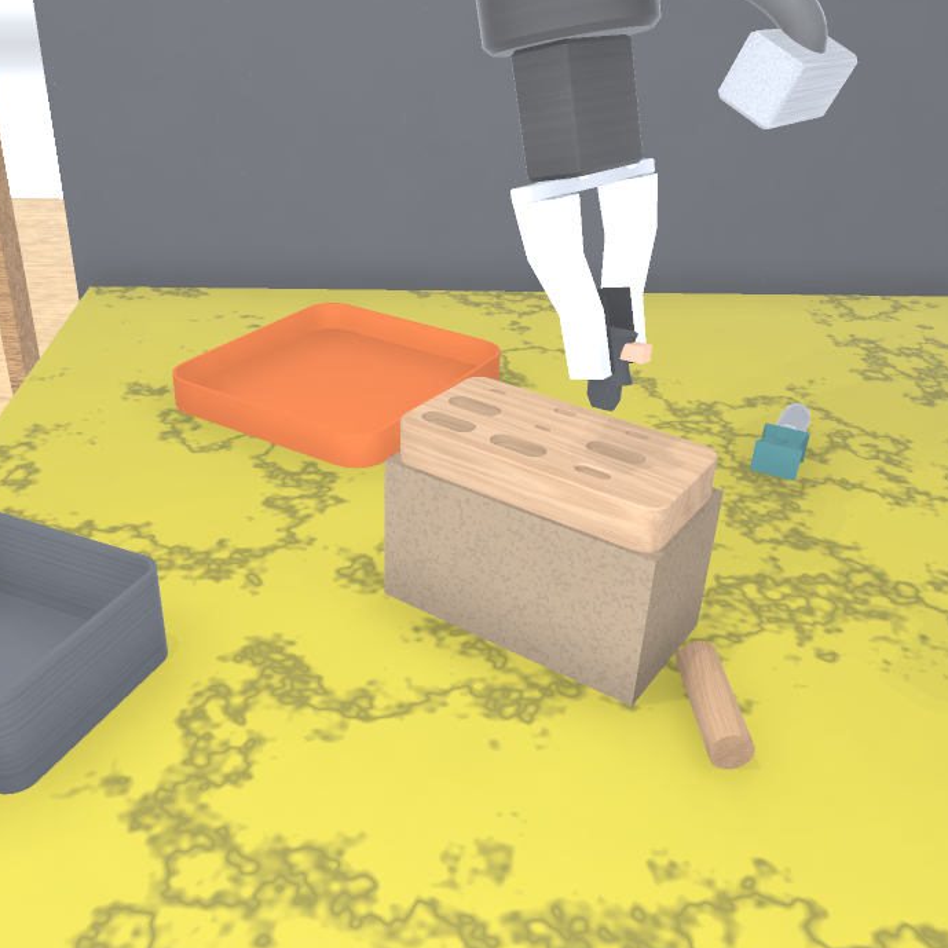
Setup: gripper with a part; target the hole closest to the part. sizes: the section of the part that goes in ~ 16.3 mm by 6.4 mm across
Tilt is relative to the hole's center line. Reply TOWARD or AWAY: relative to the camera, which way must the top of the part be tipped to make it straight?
TOWARD
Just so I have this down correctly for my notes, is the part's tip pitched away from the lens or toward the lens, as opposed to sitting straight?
Toward
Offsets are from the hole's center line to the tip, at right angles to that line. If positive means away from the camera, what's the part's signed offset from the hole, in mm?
+5.6 mm
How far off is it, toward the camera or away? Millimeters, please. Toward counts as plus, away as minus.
-5.6 mm
